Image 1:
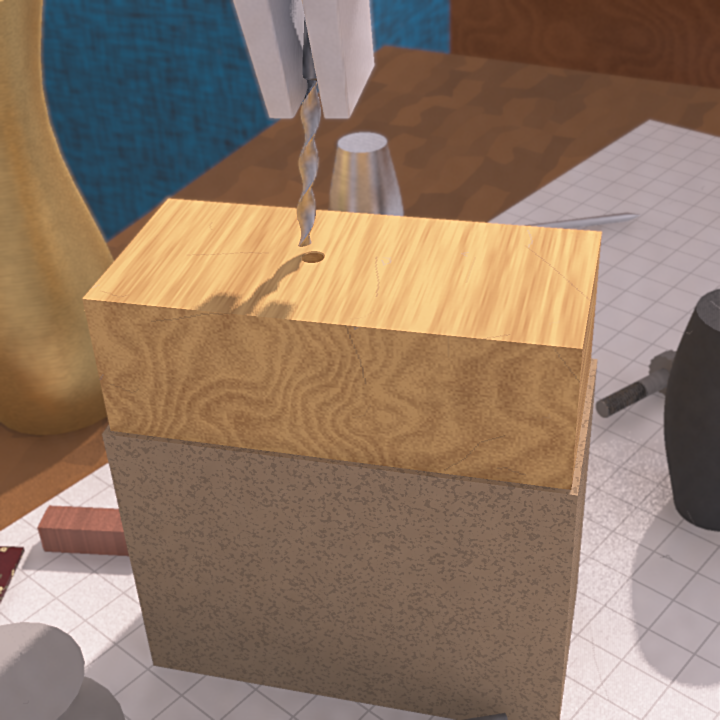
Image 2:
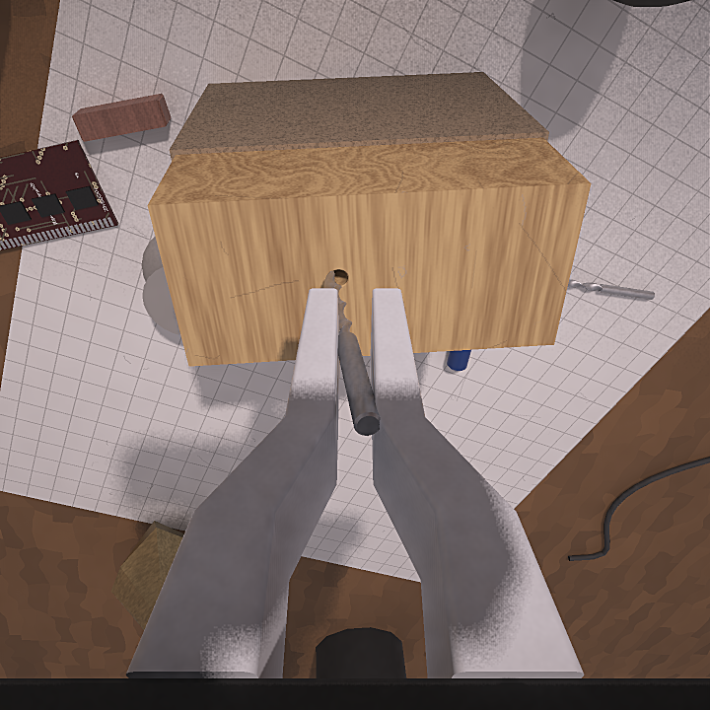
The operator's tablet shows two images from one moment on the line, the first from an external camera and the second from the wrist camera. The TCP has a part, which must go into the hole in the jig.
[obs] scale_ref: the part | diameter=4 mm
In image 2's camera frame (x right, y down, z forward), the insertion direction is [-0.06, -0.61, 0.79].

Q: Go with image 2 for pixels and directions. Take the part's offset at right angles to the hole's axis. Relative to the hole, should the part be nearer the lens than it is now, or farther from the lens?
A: Farther
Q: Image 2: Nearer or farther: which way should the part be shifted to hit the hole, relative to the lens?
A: Farther
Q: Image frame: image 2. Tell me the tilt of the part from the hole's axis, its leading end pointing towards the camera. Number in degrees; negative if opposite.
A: -10.0
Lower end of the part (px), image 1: (304, 244)
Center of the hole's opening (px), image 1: (312, 256)
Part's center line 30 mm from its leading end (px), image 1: (311, 96)
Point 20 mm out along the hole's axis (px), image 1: (305, 166)
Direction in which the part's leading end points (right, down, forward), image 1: [-0.06, 0.90, 0.43]
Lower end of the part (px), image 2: (330, 278)
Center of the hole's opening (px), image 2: (338, 278)
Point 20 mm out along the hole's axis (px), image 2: (342, 326)
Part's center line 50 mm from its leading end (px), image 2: (358, 386)
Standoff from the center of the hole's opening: 2.1 mm
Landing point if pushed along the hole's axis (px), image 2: (330, 274)
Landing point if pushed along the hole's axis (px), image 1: (305, 253)
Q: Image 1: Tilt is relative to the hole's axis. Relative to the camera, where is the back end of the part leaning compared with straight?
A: Away from the camera
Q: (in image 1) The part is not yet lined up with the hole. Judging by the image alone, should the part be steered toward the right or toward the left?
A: Toward the right
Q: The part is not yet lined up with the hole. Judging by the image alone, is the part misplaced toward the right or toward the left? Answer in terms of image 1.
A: Toward the left
